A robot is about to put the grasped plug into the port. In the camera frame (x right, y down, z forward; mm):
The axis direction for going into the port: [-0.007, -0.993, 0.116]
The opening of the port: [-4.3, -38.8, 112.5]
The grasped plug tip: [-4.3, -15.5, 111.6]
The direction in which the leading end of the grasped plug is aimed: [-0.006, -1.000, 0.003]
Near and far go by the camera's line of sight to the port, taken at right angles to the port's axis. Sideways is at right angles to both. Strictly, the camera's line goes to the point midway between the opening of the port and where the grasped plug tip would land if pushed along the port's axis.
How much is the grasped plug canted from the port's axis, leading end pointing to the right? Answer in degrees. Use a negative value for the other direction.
0

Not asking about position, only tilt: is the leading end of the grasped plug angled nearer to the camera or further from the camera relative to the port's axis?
nearer

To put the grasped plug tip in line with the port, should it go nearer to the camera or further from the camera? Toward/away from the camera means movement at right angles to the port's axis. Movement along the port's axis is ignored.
nearer
